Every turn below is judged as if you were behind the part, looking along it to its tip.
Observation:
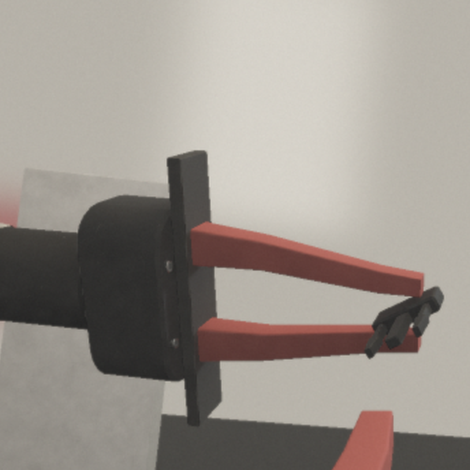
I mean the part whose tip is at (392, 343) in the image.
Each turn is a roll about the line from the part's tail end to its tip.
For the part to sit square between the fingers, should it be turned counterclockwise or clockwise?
counterclockwise

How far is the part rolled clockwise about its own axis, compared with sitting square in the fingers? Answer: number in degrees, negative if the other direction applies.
31
